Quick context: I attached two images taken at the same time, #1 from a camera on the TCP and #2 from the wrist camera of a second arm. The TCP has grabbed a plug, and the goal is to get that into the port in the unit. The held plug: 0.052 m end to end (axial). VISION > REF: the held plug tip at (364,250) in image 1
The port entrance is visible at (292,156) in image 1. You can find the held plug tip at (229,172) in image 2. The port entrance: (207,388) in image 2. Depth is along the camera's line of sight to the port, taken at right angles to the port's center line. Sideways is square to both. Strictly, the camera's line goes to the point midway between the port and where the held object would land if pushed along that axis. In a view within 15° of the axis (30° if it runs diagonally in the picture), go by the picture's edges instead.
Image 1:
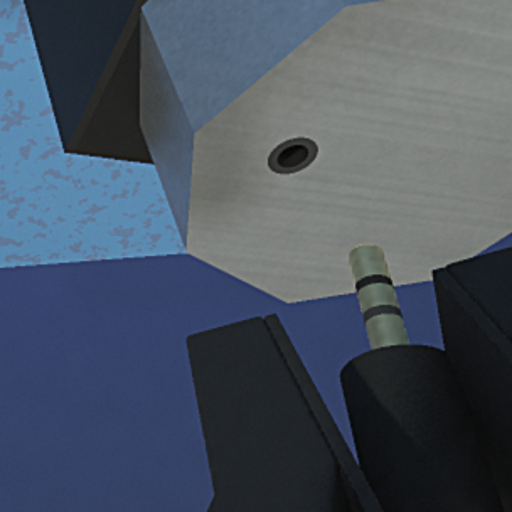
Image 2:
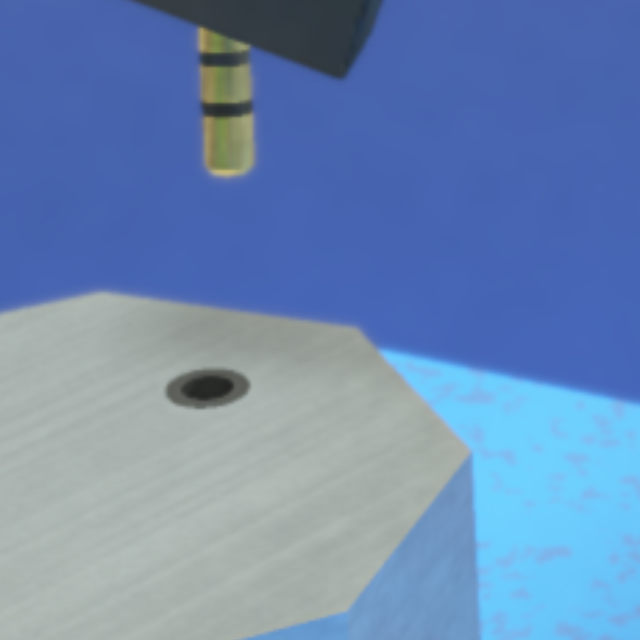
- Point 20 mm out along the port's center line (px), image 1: (361,289)
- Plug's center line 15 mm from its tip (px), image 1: (400,382)
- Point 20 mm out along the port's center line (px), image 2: (184,134)
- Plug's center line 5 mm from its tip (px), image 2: (226,101)
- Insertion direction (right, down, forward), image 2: [0.02, 0.90, 0.43]
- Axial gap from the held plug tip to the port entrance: 17.8 mm
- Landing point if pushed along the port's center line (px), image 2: (248,398)
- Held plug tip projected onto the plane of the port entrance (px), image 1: (301,134)
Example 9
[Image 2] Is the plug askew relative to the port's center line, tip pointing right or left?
Left
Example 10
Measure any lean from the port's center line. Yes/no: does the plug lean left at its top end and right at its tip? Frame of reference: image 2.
no
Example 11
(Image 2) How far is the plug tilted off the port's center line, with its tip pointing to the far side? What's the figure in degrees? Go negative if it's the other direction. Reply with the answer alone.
-11
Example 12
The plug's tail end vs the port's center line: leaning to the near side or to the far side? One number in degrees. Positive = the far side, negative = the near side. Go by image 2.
11
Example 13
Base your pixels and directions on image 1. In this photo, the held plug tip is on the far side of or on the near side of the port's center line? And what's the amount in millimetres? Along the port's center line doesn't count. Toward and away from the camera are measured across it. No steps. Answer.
3.0 mm to the near side
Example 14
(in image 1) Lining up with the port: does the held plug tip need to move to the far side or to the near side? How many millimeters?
3.0 mm to the far side
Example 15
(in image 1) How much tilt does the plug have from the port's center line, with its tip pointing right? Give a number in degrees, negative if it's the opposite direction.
11
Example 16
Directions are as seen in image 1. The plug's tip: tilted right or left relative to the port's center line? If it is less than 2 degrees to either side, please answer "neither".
Right
